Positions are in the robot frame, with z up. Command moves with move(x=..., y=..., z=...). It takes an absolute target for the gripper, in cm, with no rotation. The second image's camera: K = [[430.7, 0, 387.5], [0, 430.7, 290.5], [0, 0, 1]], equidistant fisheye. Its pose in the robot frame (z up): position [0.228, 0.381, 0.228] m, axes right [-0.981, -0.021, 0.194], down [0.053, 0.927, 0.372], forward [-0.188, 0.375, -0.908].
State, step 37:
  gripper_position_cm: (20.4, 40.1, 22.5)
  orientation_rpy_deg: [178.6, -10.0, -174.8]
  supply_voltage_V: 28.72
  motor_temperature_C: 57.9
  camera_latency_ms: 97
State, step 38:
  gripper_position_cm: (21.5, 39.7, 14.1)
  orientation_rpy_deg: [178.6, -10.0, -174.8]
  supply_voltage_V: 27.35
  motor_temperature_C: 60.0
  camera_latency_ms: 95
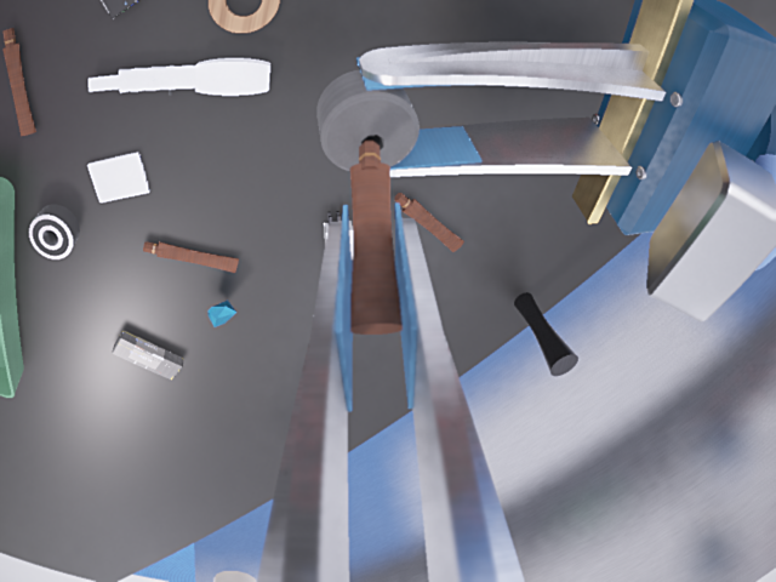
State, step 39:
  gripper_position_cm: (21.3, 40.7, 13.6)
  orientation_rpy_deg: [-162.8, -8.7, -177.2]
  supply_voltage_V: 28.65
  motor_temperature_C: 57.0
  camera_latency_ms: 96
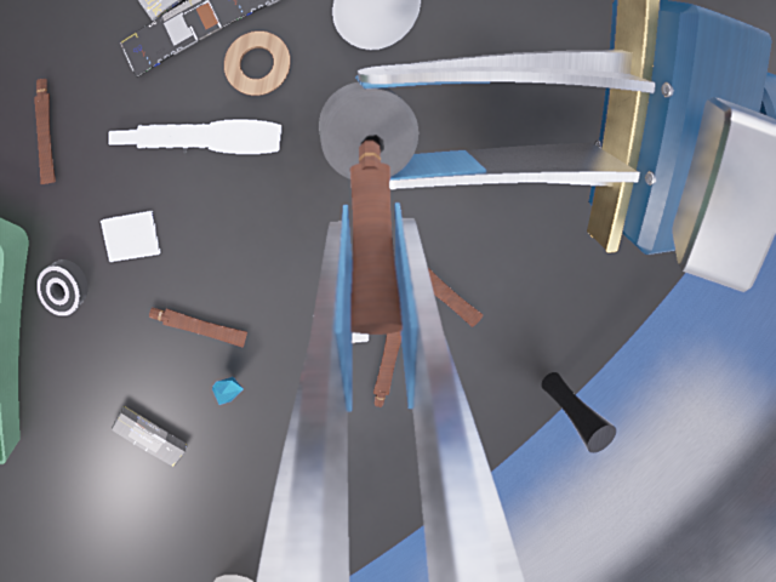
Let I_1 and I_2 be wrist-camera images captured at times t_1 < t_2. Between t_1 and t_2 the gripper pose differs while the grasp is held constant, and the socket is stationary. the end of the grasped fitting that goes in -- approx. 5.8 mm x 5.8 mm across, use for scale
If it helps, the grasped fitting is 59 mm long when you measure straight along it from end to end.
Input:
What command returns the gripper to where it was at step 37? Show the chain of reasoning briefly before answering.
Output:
Now at (21.3, 40.7, 13.6)
Move by (-0.9, -0.6, 8.9)
x: 21.3 - 0.9 = 20.4
y: 40.7 - 0.6 = 40.1
z: 13.6 + 8.9 = 22.5
=> move(x=20.4, y=40.1, z=22.5)

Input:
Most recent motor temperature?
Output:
57.0 C

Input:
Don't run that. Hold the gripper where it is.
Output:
move(x=21.3, y=40.7, z=13.6)

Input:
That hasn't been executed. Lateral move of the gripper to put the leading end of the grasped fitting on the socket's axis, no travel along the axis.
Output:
move(x=21.2, y=40.7, z=13.6)
